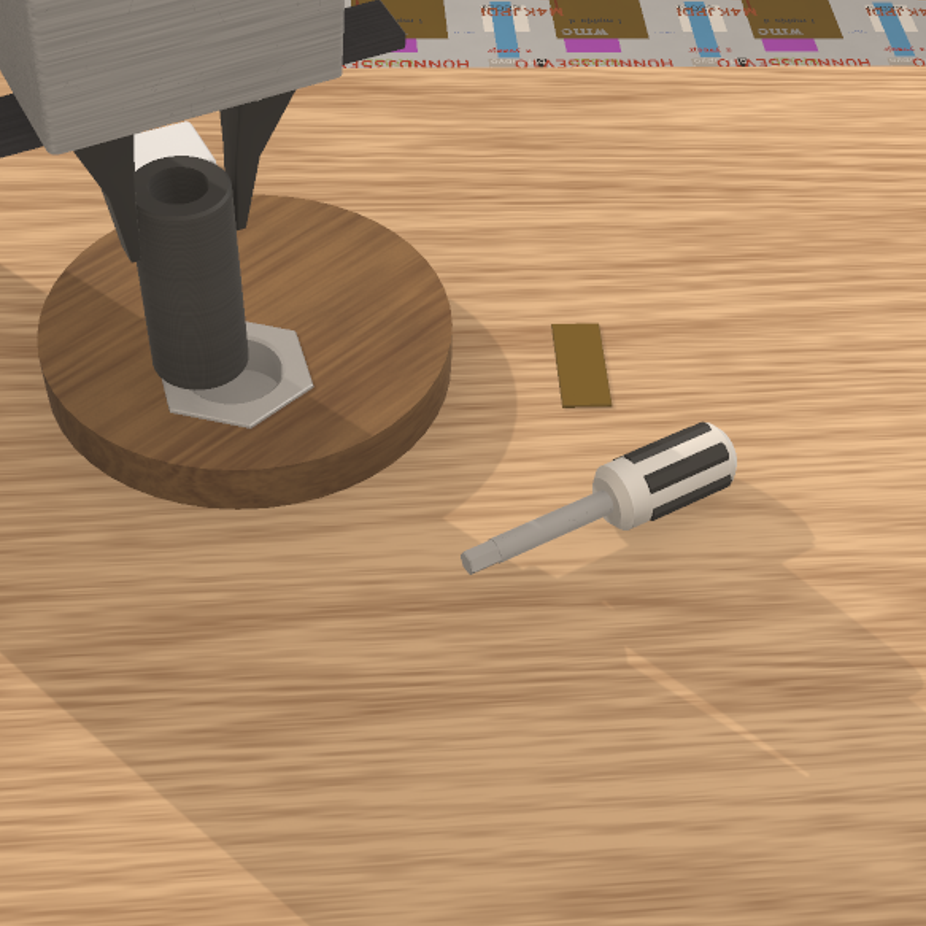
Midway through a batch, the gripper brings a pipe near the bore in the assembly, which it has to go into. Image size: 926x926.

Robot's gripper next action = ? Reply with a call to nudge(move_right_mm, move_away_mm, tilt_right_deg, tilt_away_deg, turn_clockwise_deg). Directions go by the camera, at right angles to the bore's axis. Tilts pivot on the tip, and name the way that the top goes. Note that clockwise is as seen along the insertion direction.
nudge(10.0, -0.2, 0, 0, 0)
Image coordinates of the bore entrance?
x=234, y=368
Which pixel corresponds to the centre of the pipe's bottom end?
x=200, y=357
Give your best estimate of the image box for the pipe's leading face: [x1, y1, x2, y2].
[152, 325, 248, 389]
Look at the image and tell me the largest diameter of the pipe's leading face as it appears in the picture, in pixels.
97 px
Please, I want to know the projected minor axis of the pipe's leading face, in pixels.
64 px
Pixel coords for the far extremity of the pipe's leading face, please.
x=197, y=325
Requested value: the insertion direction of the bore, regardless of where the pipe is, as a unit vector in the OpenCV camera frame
[-0.07, 0.66, 0.75]
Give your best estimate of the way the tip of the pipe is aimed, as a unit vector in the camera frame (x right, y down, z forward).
[-0.07, 0.66, 0.75]
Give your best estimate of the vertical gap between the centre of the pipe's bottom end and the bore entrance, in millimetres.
6.3 mm
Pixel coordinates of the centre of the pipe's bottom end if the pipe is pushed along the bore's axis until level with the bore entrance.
x=202, y=371
